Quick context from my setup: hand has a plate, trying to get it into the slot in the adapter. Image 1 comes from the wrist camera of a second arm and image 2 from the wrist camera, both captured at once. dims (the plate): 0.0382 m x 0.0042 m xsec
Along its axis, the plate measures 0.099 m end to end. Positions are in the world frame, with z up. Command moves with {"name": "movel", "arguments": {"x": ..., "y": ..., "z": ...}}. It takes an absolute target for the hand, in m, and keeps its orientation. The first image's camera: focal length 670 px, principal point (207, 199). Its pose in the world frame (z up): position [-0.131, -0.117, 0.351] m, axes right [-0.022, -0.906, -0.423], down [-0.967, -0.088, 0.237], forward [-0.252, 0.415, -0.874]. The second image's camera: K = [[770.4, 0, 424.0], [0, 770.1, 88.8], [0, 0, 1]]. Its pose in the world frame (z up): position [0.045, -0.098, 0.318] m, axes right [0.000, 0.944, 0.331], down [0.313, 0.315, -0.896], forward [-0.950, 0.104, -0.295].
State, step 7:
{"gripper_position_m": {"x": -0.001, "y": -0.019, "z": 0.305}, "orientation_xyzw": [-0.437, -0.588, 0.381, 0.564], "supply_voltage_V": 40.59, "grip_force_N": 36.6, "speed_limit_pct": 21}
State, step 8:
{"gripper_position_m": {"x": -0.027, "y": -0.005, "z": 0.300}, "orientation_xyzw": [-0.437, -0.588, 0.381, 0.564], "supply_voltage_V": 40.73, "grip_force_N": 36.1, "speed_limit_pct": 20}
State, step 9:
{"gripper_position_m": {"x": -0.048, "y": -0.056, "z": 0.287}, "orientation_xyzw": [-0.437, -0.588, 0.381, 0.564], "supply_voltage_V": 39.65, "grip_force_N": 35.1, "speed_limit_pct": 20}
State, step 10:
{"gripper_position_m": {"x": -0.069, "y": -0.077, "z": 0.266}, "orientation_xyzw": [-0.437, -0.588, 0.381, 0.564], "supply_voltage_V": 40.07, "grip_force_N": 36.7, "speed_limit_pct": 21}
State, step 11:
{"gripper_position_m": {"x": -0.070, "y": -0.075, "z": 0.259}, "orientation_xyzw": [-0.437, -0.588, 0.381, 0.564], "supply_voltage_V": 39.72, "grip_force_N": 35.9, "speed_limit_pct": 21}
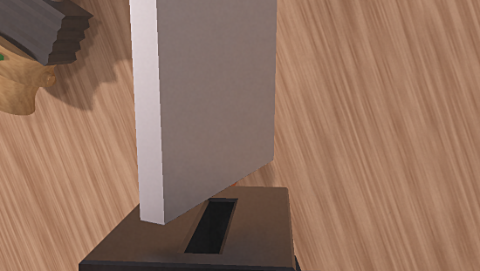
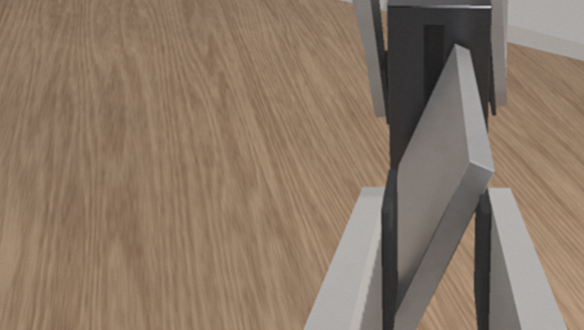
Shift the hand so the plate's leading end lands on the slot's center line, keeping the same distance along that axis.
{"name": "movel", "arguments": {"x": -0.070, "y": -0.076, "z": 0.261}}
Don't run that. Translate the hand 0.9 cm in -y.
{"name": "movel", "arguments": {"x": -0.070, "y": -0.084, "z": 0.259}}
